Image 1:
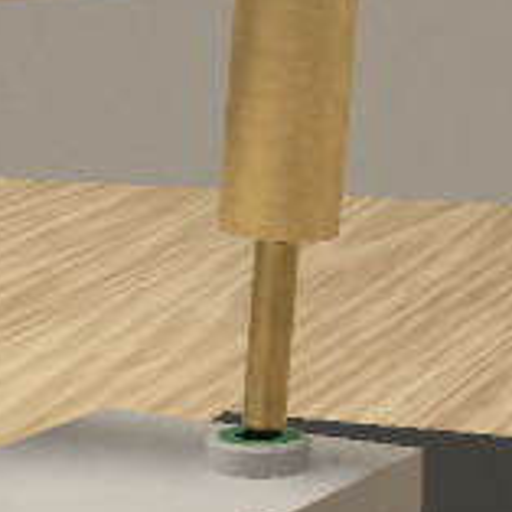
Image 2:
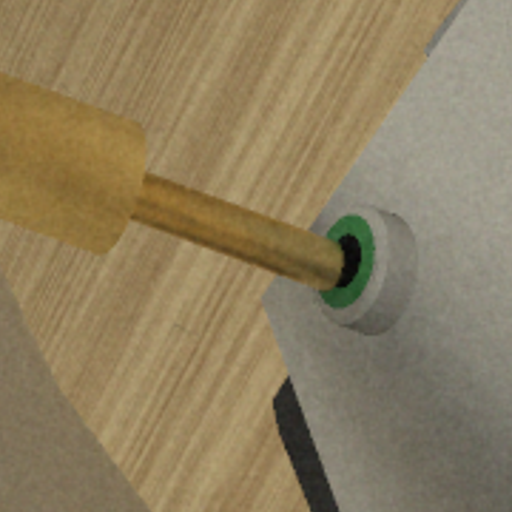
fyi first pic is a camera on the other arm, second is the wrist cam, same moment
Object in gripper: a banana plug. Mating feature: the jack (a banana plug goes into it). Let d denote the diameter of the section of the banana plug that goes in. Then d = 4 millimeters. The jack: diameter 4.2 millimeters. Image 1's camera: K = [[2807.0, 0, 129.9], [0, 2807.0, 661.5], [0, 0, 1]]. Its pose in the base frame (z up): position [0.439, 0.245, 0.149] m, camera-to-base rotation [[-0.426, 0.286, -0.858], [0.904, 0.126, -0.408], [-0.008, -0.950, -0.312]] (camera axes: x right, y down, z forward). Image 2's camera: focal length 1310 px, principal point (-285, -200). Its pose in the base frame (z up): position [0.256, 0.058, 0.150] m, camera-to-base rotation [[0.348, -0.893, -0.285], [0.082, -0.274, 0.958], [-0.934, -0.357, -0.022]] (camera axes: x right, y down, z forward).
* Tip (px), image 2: (336, 268)
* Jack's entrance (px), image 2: (344, 261)
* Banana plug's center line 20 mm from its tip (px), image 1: (279, 209)
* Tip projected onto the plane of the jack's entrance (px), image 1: (263, 433)
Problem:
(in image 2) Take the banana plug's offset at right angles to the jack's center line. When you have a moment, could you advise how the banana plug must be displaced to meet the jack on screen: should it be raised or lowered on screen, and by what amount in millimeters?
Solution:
Raised, 0.8 mm
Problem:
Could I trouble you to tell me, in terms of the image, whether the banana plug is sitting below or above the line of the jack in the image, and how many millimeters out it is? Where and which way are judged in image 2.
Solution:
Below, 0.8 mm
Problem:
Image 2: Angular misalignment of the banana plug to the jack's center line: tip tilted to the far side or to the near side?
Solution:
Near side
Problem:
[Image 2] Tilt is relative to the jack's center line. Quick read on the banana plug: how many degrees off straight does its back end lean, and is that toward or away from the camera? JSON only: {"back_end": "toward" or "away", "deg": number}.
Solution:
{"back_end": "away", "deg": 3.9}
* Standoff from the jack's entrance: 0.2 mm
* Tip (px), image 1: (263, 430)
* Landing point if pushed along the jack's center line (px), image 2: (339, 270)
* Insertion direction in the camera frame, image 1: [0.01, 0.95, 0.31]
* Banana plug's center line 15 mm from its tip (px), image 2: (152, 200)
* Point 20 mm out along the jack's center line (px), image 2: (106, 170)
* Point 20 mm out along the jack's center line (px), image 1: (260, 213)
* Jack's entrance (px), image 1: (258, 435)
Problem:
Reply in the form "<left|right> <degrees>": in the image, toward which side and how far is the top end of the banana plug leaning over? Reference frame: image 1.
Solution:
right 3.9
